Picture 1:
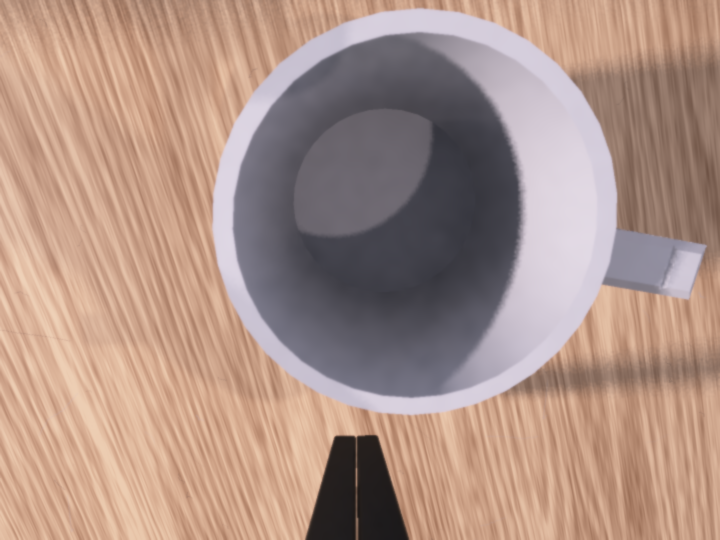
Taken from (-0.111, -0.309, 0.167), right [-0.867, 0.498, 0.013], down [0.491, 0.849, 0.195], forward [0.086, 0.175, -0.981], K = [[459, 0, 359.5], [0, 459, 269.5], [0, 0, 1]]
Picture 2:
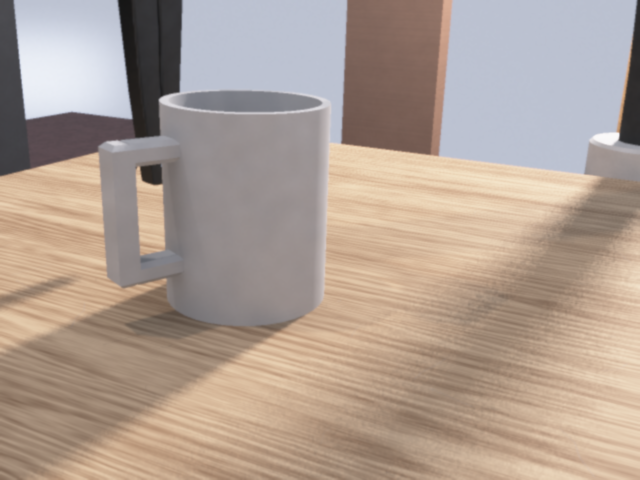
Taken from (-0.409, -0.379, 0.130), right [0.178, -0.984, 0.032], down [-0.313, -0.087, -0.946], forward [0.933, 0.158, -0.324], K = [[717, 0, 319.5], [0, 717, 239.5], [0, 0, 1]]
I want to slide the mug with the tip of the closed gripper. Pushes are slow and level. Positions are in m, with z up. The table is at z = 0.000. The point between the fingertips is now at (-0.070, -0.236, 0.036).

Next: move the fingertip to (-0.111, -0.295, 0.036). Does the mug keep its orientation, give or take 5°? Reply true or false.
false

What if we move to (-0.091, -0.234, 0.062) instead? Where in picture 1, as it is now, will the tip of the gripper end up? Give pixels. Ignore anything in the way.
(429, 475)

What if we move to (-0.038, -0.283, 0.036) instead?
(188, 374)

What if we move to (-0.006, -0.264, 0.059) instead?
(97, 524)

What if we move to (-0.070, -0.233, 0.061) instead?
(361, 509)

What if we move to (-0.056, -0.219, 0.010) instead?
(345, 459)
